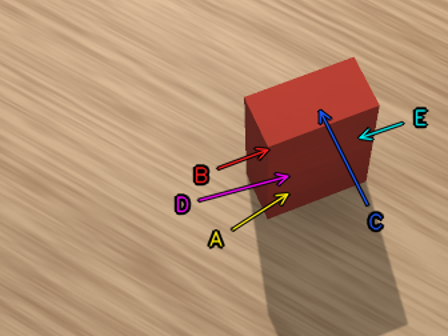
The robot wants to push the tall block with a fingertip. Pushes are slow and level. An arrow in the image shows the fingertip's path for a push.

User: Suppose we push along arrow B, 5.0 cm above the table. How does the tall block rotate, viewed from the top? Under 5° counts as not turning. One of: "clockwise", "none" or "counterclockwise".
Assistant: none

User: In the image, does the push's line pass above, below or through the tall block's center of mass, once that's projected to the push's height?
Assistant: Through it
